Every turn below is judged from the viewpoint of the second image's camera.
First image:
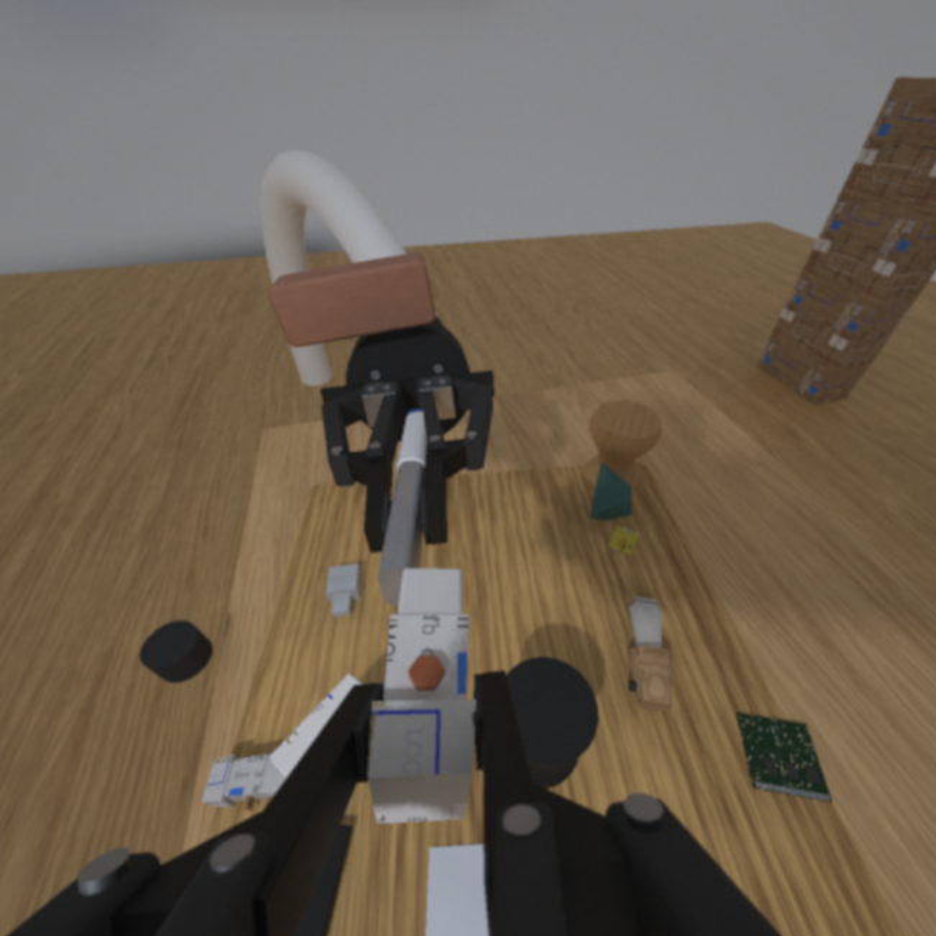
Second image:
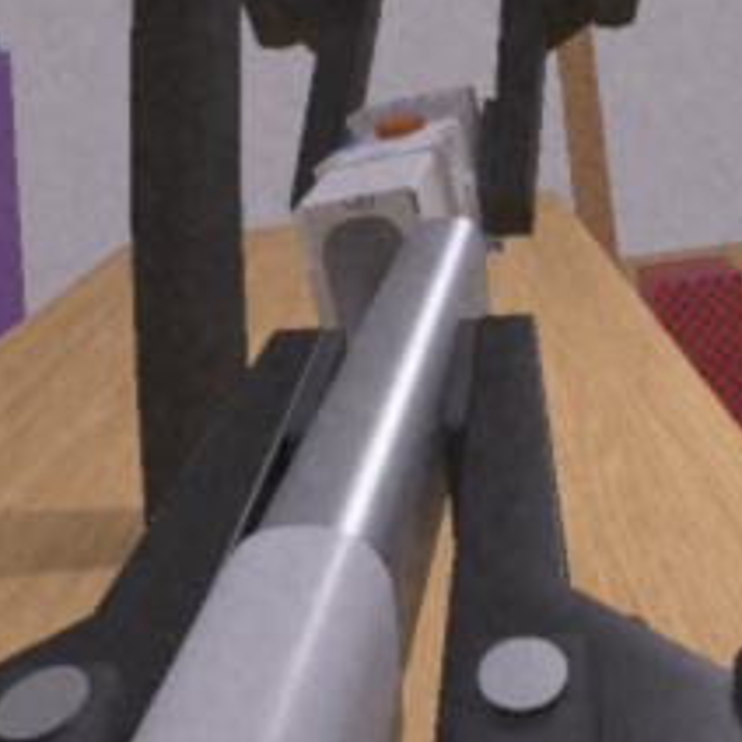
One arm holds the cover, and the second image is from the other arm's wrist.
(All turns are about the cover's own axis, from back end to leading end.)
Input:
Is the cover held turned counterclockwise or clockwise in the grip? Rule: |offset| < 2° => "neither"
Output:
Counterclockwise
